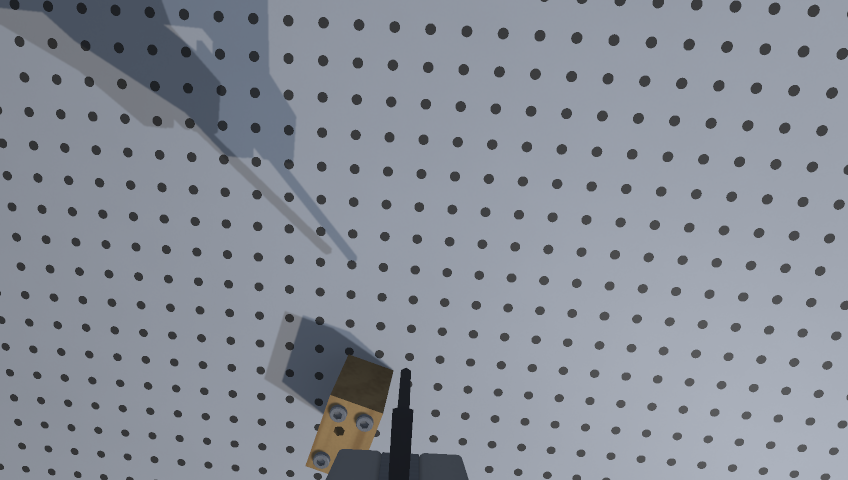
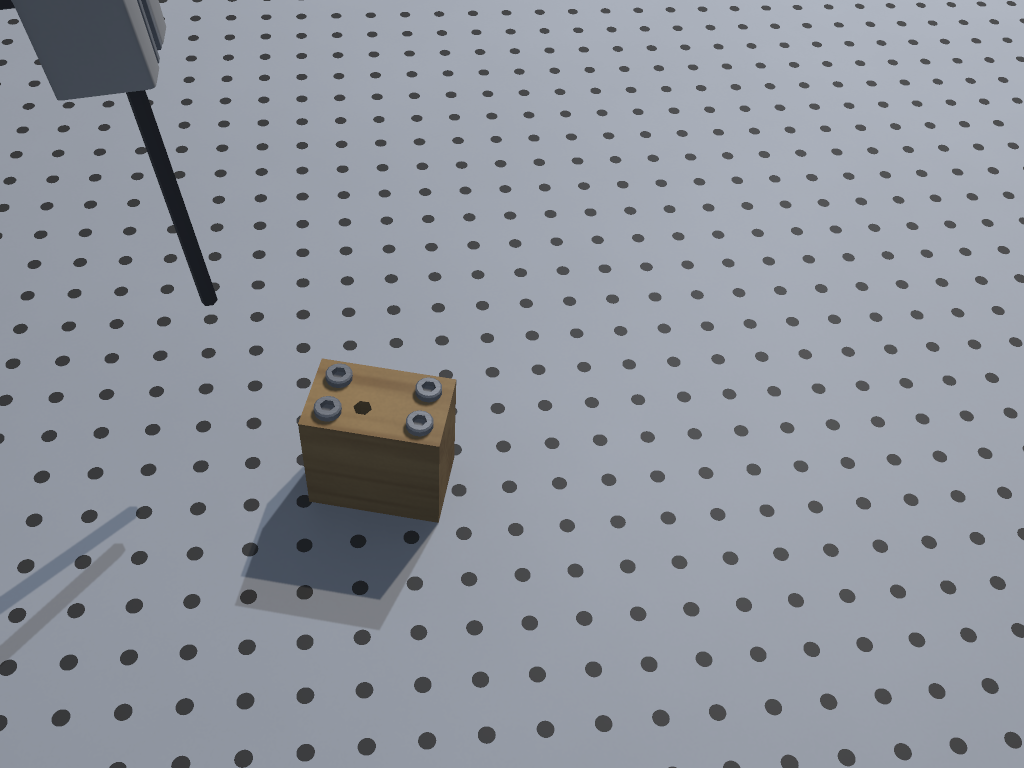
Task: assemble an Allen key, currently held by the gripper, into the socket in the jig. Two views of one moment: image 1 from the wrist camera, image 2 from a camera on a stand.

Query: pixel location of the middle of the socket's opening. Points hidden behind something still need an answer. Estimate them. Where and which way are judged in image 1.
[339, 431]
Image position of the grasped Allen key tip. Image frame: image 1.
[405, 372]
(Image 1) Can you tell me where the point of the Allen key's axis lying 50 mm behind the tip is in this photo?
[399, 468]
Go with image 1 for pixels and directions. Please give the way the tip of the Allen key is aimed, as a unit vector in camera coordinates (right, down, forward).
[-0.01, -0.14, 0.99]
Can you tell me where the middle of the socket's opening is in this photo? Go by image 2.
[362, 407]
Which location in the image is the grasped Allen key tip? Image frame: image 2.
[209, 301]
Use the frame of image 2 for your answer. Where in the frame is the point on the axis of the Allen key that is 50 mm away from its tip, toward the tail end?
[142, 112]
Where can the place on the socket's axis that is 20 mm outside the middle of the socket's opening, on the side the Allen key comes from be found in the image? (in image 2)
[358, 348]
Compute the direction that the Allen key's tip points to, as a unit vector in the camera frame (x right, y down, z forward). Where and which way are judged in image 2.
[0.06, 0.68, 0.73]
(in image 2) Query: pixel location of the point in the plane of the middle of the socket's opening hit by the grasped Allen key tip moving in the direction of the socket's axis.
[217, 338]
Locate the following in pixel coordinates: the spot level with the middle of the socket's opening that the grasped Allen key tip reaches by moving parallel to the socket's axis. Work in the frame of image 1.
[409, 354]
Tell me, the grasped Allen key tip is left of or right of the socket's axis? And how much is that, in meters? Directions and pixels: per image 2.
Left, 0.0301 m
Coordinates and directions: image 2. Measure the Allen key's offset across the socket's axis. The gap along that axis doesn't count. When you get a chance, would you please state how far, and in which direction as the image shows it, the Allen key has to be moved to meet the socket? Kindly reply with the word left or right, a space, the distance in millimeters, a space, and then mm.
right 30.1 mm
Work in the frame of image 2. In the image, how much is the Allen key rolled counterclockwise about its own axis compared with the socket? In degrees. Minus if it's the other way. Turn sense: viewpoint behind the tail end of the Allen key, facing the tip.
16
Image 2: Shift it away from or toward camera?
Toward
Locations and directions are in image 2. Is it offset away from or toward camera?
Away
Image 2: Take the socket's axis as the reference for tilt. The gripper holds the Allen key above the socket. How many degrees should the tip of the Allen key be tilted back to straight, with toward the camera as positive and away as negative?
-4°
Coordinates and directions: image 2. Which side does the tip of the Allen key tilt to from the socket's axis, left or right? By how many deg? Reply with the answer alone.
Right, 6°
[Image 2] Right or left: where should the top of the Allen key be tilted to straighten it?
right
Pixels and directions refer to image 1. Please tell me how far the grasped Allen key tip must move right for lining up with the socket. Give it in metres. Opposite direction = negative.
-0.0160
